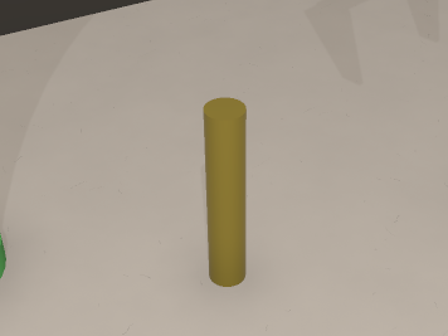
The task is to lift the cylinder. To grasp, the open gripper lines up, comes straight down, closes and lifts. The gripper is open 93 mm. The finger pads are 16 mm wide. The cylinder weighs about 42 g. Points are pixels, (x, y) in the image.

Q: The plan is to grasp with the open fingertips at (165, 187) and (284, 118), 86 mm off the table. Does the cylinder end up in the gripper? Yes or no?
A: Yes
